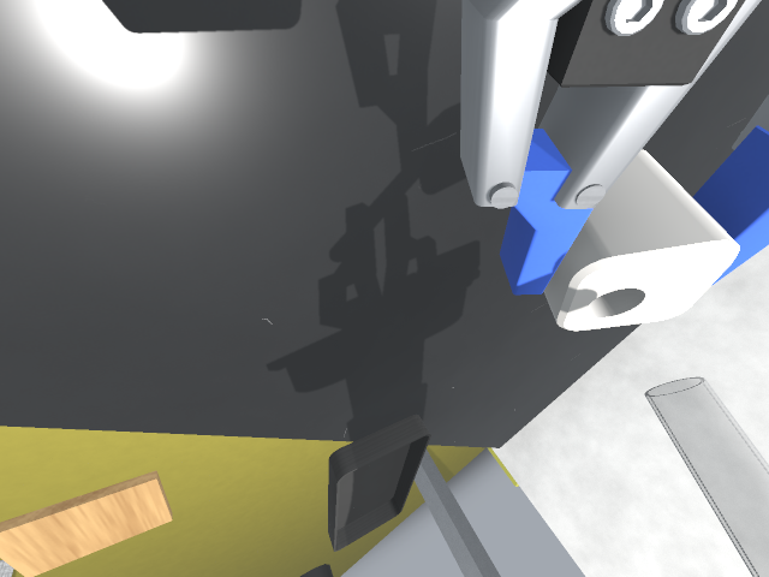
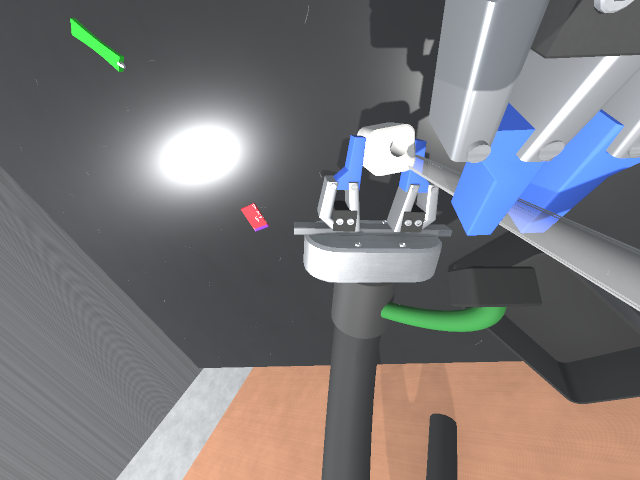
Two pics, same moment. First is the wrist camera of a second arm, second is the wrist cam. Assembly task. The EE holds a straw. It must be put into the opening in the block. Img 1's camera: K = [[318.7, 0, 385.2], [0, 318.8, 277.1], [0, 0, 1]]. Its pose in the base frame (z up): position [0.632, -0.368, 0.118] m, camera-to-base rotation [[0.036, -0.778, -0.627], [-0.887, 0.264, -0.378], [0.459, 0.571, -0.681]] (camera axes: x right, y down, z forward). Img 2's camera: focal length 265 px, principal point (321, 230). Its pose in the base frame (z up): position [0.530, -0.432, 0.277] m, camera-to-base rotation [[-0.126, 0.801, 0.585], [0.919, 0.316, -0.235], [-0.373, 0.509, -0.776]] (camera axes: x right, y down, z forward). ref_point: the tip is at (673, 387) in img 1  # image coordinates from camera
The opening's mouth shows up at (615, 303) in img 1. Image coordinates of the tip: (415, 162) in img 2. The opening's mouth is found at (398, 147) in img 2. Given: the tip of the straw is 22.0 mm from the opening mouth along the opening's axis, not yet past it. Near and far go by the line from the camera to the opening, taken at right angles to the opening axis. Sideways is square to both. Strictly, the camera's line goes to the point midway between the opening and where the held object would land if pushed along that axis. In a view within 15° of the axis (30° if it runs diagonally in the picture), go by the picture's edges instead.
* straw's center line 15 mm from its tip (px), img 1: (739, 486)
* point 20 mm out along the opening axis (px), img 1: (662, 387)
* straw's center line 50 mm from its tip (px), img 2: (456, 184)
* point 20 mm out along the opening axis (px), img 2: (411, 151)
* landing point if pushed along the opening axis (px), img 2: (401, 157)
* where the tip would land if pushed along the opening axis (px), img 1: (616, 288)

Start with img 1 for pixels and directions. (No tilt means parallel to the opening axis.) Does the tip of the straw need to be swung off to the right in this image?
Yes.

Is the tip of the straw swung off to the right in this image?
No.

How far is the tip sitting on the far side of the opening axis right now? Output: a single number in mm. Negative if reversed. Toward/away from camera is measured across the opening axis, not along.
-6.8

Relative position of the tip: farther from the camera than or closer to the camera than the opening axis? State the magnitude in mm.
closer, 6.8 mm
